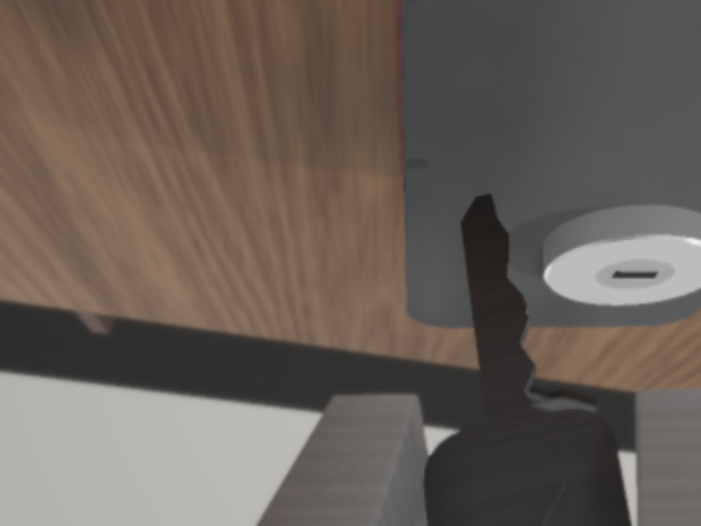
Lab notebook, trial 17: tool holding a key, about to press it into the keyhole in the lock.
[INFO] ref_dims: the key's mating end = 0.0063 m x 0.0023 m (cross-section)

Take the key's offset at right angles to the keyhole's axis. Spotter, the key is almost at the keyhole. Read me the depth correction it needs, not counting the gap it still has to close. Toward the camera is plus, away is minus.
-28.8 mm

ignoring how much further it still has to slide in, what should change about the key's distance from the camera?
make it farther

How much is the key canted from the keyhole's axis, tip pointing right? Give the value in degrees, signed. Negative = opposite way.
-7

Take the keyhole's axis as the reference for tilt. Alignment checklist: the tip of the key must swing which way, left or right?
right

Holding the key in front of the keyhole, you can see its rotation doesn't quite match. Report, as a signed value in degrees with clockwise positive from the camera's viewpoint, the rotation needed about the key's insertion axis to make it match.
+14 degrees

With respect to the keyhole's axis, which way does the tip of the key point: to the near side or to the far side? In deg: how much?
Near side, 1°

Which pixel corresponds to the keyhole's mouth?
x=635, y=274

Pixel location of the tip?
x=485, y=199

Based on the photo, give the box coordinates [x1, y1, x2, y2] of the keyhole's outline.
[611, 270, 659, 278]

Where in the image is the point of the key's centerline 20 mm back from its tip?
x=507, y=356

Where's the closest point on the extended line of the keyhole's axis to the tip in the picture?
x=635, y=276

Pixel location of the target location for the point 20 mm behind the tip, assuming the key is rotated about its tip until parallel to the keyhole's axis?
x=486, y=358

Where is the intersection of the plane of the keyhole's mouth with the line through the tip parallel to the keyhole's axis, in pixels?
x=485, y=197
